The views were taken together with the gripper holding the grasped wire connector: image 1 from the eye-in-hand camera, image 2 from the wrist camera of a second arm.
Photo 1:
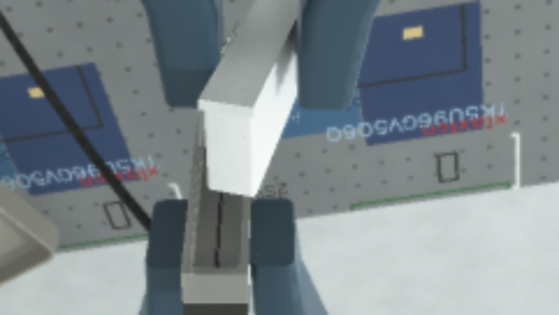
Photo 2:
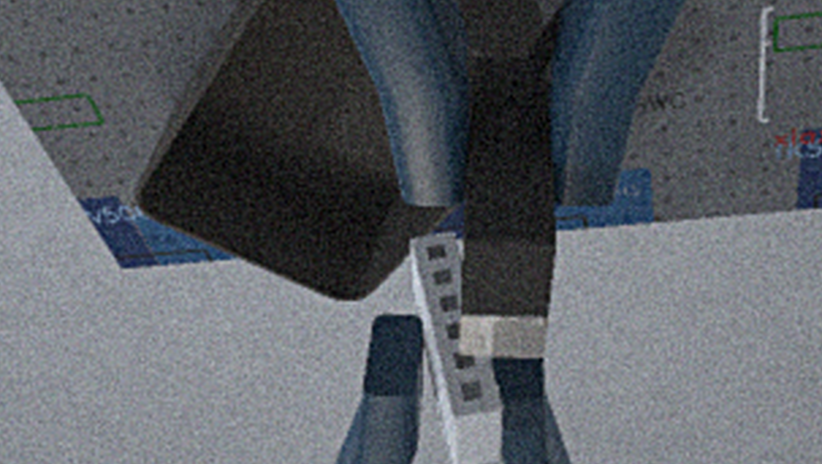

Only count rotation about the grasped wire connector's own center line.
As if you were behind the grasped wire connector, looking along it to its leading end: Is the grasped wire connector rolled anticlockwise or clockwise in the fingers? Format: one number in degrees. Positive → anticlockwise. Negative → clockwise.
-15
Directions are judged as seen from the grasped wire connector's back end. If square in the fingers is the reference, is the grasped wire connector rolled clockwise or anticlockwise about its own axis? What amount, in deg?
Clockwise, 15 degrees
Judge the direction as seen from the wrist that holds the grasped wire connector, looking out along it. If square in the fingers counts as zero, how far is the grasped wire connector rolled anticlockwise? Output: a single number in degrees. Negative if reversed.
-15
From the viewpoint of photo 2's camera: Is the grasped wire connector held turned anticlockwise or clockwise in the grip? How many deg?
Anticlockwise, 15 degrees
